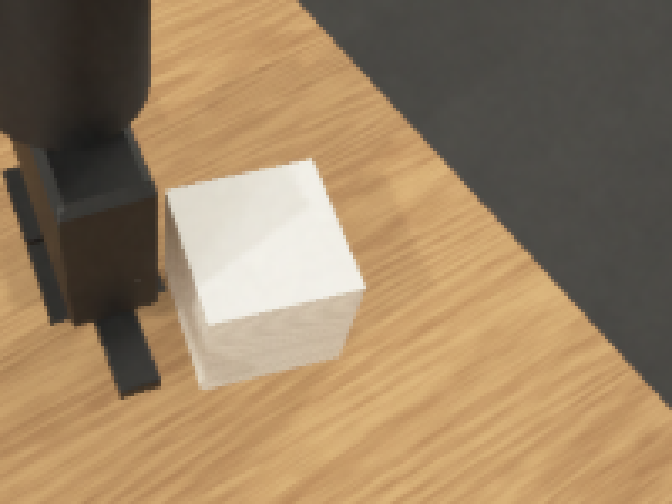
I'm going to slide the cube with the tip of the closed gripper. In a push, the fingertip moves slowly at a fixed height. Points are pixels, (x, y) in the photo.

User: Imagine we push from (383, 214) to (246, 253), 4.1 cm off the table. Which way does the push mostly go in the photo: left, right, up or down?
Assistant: left

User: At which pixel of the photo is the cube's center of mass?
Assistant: (255, 276)

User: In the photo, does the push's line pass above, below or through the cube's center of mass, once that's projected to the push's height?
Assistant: Through it

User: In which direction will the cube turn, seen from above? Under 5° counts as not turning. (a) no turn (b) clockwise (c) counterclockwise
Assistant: a
